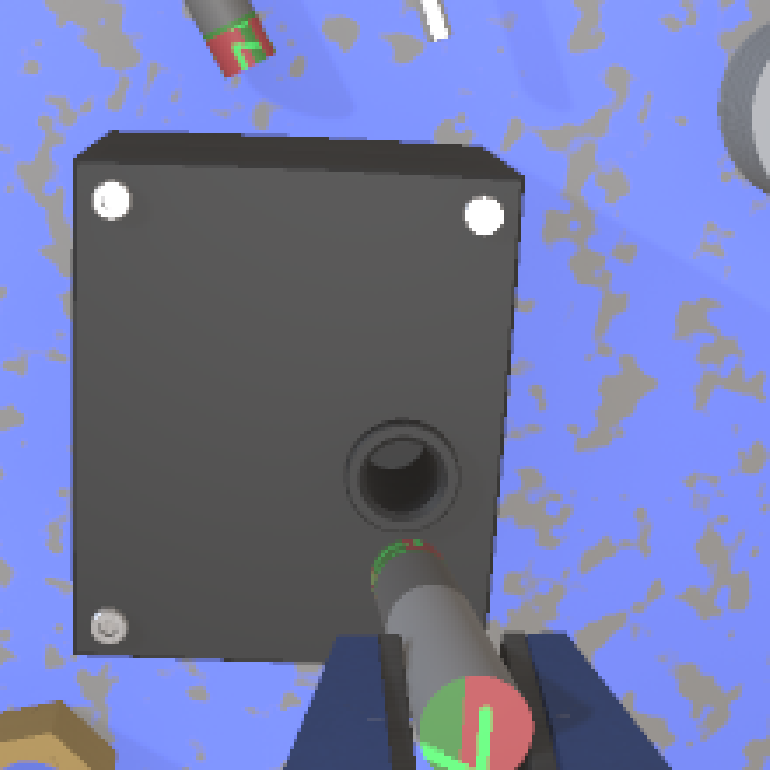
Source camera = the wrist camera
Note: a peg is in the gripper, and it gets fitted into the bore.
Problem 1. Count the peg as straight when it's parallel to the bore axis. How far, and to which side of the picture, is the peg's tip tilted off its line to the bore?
2.6° to the left

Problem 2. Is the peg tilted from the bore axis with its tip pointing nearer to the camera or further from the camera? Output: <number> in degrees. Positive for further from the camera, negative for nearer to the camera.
9.3

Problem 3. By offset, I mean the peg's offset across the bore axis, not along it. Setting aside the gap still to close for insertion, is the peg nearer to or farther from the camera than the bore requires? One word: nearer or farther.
farther

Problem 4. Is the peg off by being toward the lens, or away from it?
Away from the lens, 1.5 mm.
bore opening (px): (403, 479)
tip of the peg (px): (409, 576)
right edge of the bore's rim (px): (439, 470)
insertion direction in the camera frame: [-0.02, -0.34, 0.94]
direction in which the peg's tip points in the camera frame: [-0.02, -0.18, 0.98]
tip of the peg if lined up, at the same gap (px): (423, 561)
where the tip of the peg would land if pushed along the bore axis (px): (391, 492)
